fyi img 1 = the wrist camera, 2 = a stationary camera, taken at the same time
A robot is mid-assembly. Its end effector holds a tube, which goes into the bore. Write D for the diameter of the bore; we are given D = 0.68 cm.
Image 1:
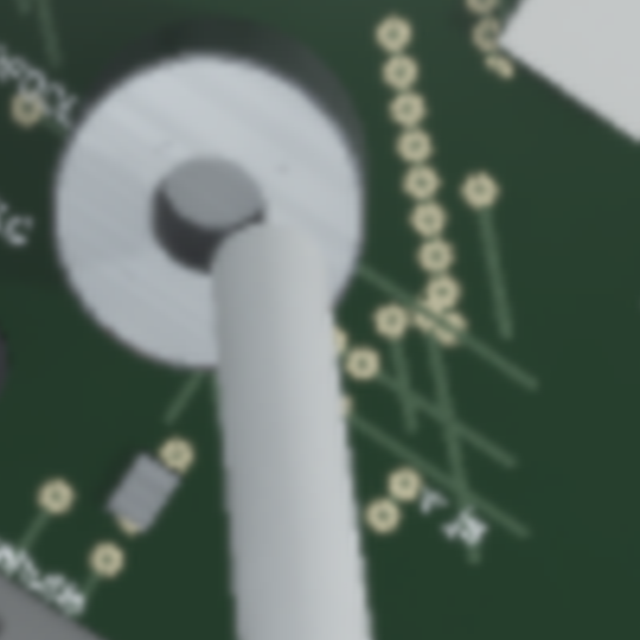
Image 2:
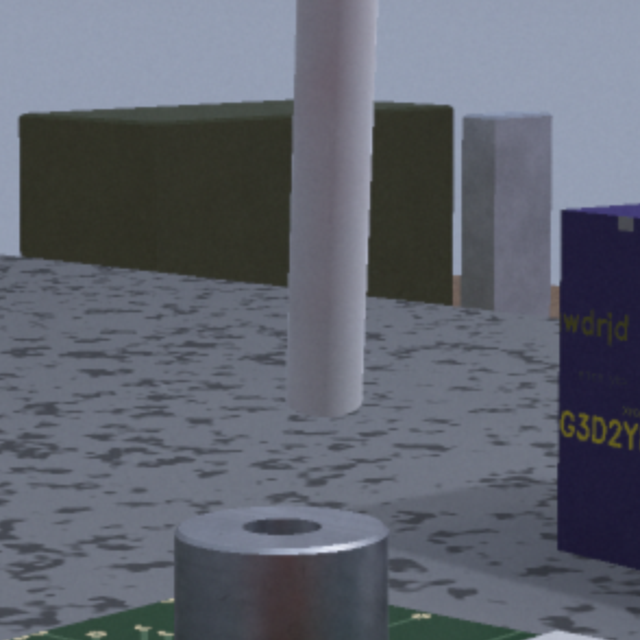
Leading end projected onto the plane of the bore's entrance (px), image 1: (273, 239)
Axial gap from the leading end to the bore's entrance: 11 mm
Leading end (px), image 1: (268, 274)
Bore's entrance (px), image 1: (208, 215)
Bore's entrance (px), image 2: (281, 526)
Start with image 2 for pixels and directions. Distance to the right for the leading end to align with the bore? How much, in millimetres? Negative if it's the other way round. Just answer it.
-4
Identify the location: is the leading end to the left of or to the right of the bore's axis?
Right
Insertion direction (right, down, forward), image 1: [0.01, -0.35, 0.93]
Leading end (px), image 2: (323, 399)
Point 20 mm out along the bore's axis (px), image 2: (281, 293)
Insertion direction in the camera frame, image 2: [-0.01, 0.99, 0.11]
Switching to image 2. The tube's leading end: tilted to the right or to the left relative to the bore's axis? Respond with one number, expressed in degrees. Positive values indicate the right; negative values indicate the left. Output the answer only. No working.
-1
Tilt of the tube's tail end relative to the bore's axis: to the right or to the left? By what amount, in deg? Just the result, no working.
Right, 1°
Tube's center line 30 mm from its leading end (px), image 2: (335, 63)
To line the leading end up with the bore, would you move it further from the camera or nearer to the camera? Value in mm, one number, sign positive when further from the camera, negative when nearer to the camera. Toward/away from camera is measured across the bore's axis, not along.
2
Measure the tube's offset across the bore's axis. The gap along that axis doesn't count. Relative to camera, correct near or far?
Far
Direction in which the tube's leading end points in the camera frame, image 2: [-0.05, 0.92, 0.39]
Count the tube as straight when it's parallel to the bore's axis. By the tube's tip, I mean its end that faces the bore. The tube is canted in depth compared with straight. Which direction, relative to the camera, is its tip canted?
Away from the camera
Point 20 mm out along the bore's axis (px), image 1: (194, 278)
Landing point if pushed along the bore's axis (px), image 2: (323, 531)
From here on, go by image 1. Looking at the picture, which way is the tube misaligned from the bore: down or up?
Down
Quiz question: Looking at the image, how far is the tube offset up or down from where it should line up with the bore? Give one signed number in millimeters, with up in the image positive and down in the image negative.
-1 mm
